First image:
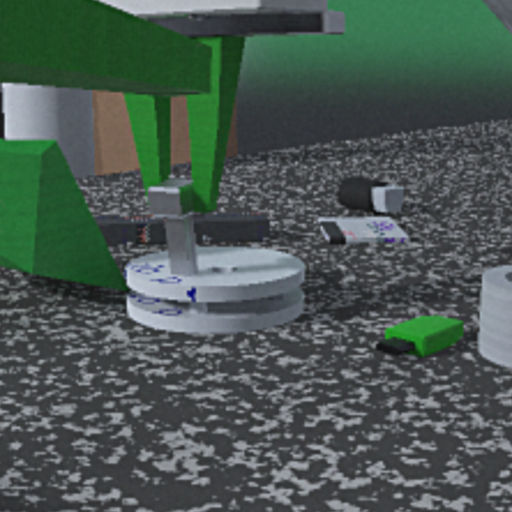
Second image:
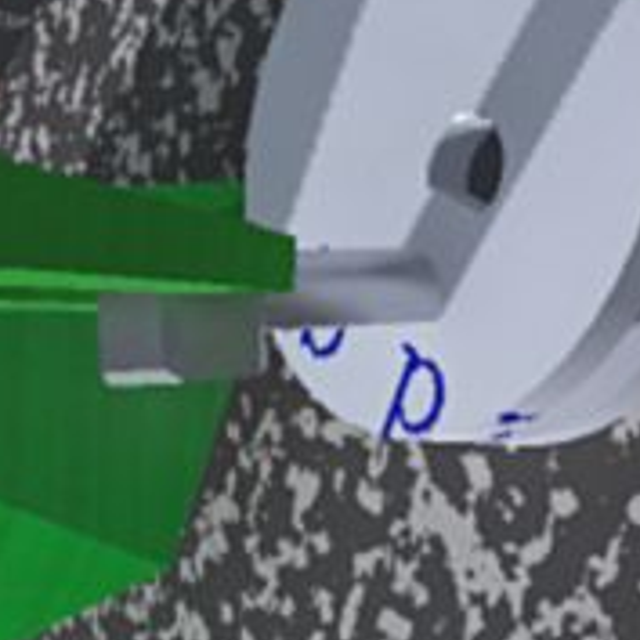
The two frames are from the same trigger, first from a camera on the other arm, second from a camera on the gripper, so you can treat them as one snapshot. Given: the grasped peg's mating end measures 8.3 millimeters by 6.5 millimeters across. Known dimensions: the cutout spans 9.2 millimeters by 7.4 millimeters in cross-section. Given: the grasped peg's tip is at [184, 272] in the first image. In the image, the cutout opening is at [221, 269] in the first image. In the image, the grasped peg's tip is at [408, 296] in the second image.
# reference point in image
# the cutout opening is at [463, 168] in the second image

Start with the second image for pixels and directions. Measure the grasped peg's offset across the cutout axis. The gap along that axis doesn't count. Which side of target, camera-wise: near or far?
Far.
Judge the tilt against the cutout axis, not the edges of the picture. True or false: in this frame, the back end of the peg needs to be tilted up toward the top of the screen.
True
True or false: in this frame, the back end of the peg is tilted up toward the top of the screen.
False
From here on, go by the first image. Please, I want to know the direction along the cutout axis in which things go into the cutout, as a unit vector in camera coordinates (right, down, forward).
[0.03, 0.98, 0.18]
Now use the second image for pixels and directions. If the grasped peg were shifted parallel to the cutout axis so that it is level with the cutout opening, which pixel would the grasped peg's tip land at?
[413, 296]
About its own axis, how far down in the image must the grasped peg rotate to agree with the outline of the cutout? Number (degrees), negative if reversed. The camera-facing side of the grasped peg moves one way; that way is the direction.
27
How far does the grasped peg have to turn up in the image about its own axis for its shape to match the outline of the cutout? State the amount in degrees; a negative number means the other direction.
-27
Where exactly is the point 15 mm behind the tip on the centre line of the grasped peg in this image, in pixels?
[264, 301]
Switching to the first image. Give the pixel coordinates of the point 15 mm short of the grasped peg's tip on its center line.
[179, 224]
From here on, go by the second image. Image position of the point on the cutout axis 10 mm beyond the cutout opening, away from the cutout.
[371, 148]
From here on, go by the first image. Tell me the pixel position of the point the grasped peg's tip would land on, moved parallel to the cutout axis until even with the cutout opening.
[184, 274]
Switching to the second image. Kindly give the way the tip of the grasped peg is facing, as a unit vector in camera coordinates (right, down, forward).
[0.75, -0.10, 0.66]
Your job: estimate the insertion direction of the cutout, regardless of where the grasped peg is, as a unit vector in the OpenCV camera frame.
[0.74, 0.02, 0.67]
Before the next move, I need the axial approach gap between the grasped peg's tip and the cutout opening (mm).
0.5
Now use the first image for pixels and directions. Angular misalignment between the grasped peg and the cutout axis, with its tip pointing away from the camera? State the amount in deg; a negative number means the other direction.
6
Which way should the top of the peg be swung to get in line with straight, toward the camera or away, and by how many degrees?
Away from the camera, 6°
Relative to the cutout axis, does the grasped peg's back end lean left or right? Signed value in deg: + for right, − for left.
-5
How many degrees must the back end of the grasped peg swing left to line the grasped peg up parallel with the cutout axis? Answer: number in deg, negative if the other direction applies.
-5
